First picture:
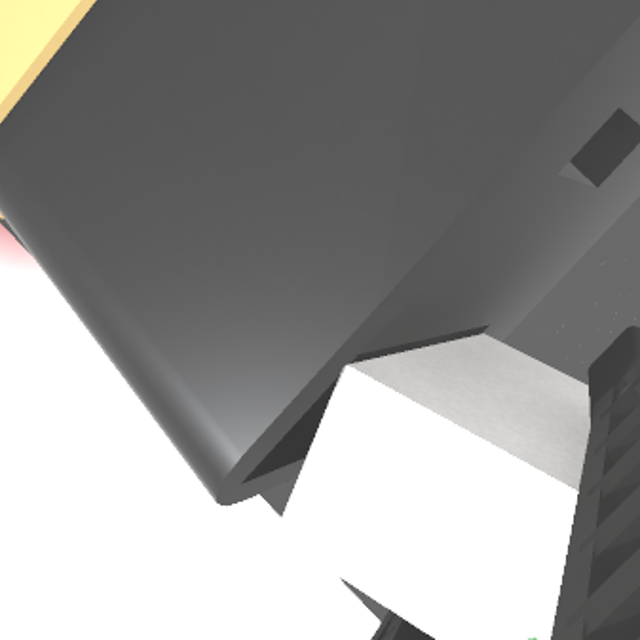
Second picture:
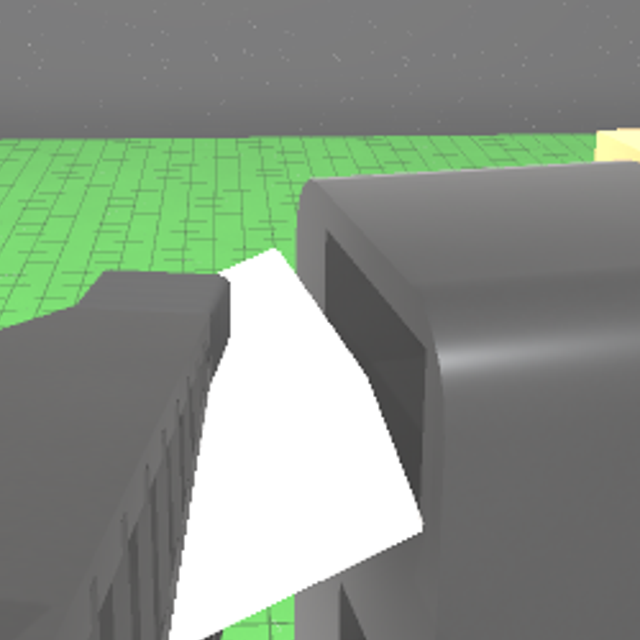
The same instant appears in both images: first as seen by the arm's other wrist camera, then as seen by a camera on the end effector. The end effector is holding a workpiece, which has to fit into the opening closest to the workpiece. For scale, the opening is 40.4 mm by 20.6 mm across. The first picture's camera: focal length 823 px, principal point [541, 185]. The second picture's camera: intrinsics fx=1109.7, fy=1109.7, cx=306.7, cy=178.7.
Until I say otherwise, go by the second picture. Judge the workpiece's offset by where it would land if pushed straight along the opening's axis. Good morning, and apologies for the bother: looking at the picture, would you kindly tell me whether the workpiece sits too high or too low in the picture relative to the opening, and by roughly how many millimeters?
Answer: Too low, by 1.2 mm

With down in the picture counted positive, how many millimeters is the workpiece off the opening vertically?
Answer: 1.2 mm

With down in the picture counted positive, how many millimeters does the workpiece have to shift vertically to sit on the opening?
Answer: -1.2 mm

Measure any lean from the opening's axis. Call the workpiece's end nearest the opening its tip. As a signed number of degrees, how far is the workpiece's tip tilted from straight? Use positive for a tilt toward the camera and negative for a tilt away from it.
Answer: +8.9°

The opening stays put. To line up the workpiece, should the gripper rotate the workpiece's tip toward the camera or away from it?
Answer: Rotate the tip 8.9° away from the camera.

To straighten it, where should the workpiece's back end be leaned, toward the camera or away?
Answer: It should be leaned toward the camera.

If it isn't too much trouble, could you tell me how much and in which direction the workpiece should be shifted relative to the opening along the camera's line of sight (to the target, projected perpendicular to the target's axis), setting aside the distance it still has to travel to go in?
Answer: 2.1 mm away from the camera

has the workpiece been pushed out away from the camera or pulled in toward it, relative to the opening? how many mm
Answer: pulled in toward the camera, 2.1 mm

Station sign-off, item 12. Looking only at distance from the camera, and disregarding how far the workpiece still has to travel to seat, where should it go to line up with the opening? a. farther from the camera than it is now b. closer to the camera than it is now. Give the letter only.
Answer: a

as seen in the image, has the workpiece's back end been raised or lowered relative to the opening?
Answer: it's been lowered.

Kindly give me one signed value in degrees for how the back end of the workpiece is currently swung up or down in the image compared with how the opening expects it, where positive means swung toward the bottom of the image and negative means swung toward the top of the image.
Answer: +18.9°

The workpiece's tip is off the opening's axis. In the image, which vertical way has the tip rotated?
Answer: Up
